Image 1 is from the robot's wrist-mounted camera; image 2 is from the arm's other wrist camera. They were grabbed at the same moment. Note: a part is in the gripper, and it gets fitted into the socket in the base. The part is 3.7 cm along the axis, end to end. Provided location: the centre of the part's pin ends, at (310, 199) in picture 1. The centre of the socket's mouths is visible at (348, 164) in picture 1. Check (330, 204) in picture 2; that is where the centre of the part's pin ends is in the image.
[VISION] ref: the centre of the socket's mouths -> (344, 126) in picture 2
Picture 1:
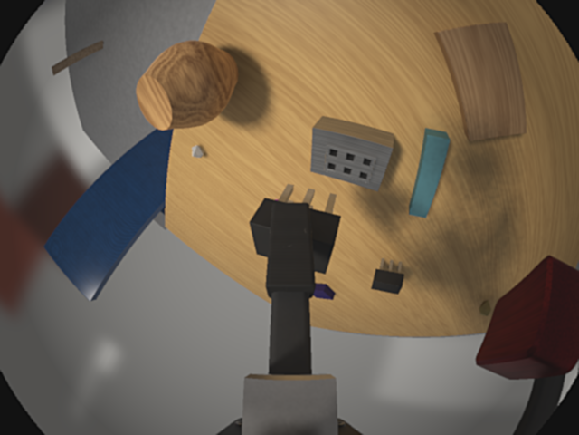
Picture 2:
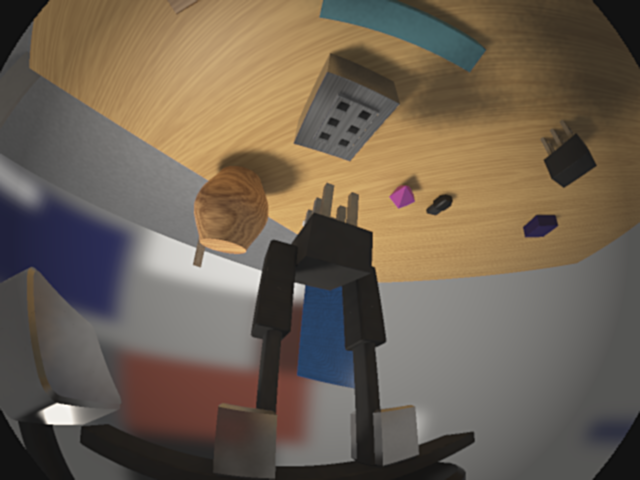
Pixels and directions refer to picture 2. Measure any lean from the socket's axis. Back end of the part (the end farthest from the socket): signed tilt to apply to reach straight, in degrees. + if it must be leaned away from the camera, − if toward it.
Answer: 7°
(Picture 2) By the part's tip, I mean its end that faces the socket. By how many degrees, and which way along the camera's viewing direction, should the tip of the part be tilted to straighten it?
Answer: 7° toward the camera
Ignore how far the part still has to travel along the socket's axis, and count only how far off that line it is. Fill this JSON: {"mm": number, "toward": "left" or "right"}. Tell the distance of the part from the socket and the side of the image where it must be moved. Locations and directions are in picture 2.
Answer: {"mm": 4.6, "toward": "right"}
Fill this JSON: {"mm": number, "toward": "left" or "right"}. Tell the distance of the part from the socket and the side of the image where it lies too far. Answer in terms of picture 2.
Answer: {"mm": 4.6, "toward": "left"}
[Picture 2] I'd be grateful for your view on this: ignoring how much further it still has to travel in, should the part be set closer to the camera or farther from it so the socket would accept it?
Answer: closer
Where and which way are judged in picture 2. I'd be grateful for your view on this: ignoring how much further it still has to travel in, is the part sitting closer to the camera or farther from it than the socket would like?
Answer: farther
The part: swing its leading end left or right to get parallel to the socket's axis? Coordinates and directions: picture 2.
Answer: left
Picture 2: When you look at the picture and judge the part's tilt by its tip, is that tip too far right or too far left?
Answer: The tip is too far right.
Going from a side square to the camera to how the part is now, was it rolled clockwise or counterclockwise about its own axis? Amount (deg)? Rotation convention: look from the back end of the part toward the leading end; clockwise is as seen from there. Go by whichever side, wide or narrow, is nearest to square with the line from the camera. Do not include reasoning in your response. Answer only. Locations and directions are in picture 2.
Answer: 19° clockwise
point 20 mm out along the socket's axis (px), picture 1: (342, 182)
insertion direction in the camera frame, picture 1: [0.41, -0.72, 0.56]
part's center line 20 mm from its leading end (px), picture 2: (325, 241)
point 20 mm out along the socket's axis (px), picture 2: (343, 154)
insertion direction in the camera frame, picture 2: [0.08, -0.94, 0.33]
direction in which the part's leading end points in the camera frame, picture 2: [0.13, -0.89, 0.43]
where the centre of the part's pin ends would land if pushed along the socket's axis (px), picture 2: (334, 141)
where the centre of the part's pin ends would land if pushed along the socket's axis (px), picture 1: (330, 160)
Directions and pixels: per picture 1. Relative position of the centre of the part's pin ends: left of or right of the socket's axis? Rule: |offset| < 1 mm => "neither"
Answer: left
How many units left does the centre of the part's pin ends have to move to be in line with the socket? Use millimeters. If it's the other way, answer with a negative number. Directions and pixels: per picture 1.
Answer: -12.7
